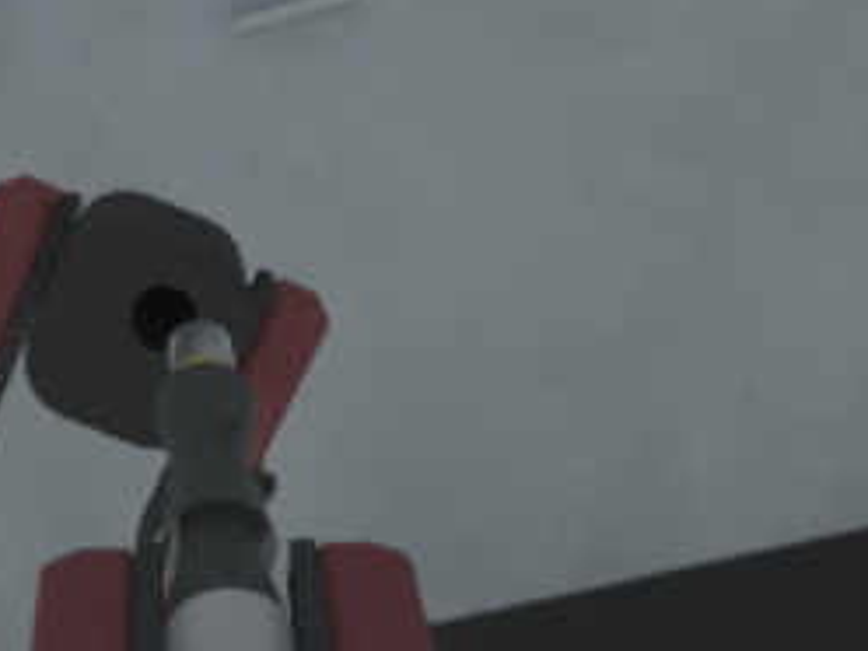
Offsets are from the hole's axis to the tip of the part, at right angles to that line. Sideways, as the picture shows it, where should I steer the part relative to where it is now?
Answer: Further left

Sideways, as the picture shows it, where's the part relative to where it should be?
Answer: Too far right

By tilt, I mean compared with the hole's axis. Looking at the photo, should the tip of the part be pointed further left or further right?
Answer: It should be pointed further right.

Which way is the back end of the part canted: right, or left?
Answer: It's canted right.

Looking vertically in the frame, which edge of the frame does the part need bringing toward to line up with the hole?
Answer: The top edge

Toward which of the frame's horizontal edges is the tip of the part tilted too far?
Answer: Toward the top edge

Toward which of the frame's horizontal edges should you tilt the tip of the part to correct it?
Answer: Toward the bottom edge

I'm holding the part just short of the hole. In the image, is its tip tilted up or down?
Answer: Up
